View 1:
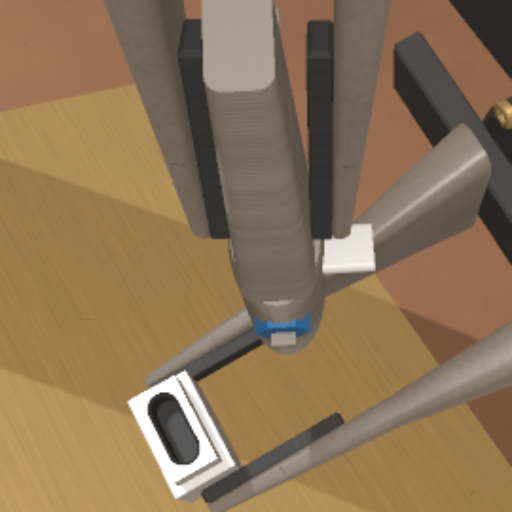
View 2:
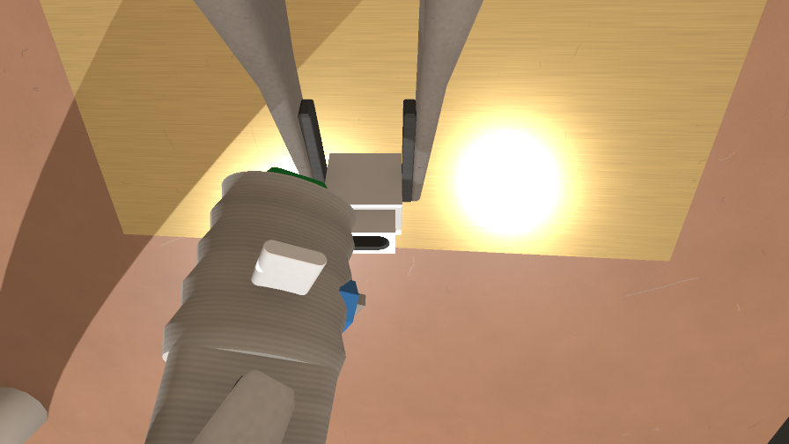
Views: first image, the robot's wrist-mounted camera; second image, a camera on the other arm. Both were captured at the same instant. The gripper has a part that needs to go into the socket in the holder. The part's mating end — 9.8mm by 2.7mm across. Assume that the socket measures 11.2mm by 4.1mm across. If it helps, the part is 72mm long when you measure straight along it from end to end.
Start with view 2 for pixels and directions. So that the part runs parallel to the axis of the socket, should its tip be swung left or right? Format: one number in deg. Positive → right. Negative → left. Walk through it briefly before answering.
Tip at (298, 179)
20 mm back along its center line: (273, 290)
If it were straight, that would be at (273, 290)
The difference has a component of 0.0 px right
At about 8.11 px/mm, that's 0.0 / 8.11 = 0.0 mm
Its rear end leans asin(0.0 / 20) = 0° that way
Answer: 0
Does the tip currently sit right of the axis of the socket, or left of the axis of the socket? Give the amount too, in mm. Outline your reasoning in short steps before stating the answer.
Tip at (298, 179), socket at (361, 243)
Gap along the axis ≈ 5.9 mm
Pushed straight in, it lands at (303, 155)
Its miss has a component of 67.7 px left
Scale that way ≈ 5.18 px/mm
Offset = 67.7 / 5.18 = 13.1 mm
Answer: 13.1 mm left
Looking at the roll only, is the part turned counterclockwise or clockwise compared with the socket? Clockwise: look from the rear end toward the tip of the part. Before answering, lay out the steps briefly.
Across its tip, its midline runs from (269, 170) to (325, 188)
Matched to the socket, that would run from (269, 179) to (326, 179)
So it's rolled about 26° clockwise
Answer: Clockwise
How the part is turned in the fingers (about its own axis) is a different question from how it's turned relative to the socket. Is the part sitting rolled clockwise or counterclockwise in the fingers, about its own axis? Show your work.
Across its tip, its midline runs from (269, 170) to (325, 188)
Square in the fingers, that would run from (269, 169) to (325, 190)
So it's rolled about 4° counterclockwise
Answer: Counterclockwise
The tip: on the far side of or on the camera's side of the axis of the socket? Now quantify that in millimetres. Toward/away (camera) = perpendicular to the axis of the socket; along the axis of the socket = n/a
22.9 mm to the camera's side
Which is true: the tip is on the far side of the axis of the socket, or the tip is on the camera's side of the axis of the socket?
Camera's side
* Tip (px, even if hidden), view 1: (287, 297)
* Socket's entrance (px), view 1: (173, 428)
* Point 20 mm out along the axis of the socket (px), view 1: (146, 411)
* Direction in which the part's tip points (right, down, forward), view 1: [-0.01, 0.29, 0.96]
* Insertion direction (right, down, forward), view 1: [-0.01, 0.29, 0.96]
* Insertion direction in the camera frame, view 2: [0.00, -0.78, 0.63]
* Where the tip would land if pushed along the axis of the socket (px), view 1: (288, 307)
